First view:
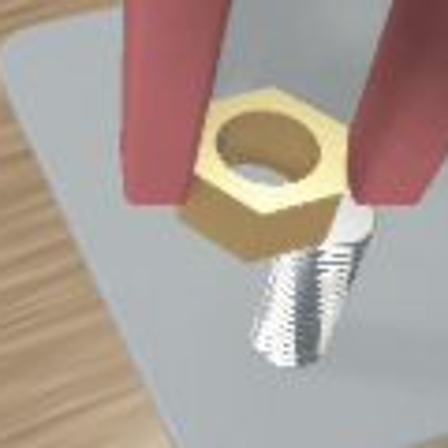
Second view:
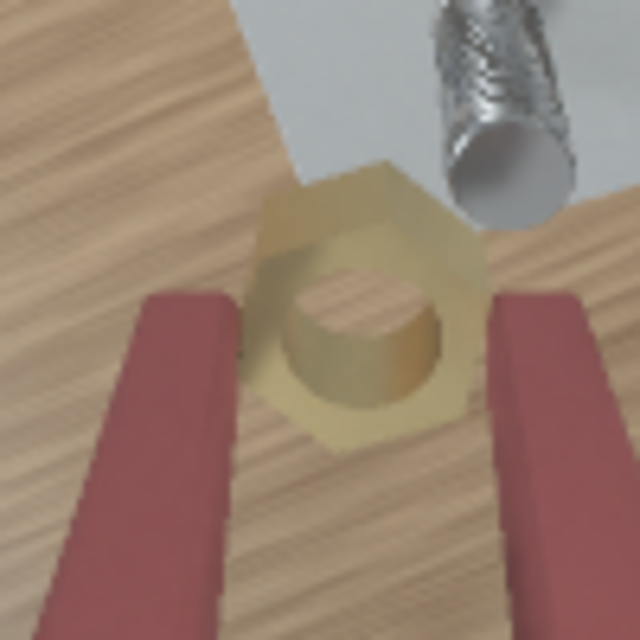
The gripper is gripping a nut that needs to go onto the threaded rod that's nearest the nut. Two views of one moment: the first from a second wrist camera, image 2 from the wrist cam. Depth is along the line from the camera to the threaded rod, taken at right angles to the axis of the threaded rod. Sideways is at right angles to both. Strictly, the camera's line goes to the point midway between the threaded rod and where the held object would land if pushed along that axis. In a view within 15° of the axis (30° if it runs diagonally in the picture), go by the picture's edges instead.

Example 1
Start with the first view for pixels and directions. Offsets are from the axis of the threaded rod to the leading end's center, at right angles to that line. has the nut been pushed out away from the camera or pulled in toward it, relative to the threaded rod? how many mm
pulled in toward the camera, 7.8 mm

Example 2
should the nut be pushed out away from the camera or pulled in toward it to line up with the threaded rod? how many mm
pushed out away from the camera, 7.8 mm

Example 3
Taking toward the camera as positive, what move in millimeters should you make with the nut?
-7.8 mm

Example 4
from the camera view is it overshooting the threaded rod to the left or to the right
to the left

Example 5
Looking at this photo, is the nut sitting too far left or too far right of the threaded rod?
It's sitting too far left.
